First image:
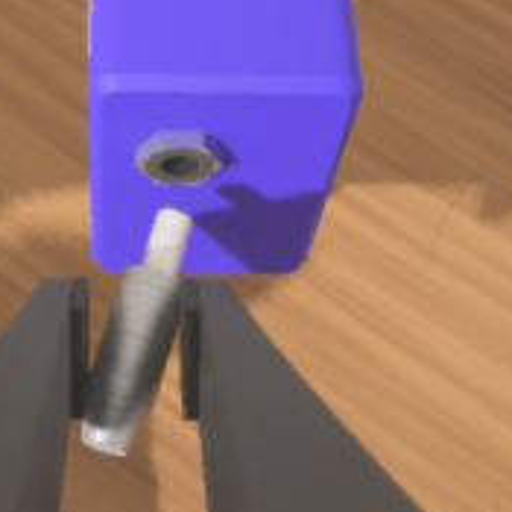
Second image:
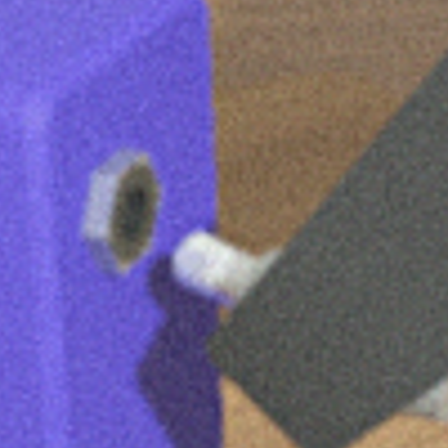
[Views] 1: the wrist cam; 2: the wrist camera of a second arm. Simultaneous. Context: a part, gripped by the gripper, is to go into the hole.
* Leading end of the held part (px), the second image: (186, 255)
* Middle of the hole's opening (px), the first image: (179, 166)
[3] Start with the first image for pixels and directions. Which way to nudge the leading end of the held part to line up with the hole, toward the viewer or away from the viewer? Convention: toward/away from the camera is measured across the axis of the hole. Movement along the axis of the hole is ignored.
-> Toward
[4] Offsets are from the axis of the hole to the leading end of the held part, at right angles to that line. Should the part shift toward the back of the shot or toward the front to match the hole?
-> Toward the front
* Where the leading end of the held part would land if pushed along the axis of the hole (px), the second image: (134, 245)
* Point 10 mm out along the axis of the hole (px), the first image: (180, 226)
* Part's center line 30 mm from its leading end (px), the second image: (412, 369)
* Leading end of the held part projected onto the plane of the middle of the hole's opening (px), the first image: (176, 178)
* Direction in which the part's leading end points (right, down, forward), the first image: [0.30, -0.86, 0.41]
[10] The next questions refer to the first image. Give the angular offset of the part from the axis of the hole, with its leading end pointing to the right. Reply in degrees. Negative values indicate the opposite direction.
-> 17
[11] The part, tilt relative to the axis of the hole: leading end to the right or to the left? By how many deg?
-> Right, 17 deg
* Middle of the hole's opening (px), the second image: (134, 213)
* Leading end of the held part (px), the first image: (176, 213)
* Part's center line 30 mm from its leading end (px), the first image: (116, 406)
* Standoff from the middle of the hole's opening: 6.0 mm
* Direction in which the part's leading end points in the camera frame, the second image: [-0.75, -0.38, 0.54]
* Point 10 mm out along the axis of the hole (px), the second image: (221, 228)
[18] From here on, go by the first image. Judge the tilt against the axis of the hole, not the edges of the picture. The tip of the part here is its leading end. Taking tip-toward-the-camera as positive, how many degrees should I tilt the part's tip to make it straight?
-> -5 degrees
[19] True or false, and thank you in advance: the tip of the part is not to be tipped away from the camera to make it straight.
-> False
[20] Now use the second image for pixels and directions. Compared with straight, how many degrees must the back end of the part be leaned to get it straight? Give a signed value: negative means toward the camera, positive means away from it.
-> +12°
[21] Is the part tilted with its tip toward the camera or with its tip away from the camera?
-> It's tilted 12° with its tip away from the camera.
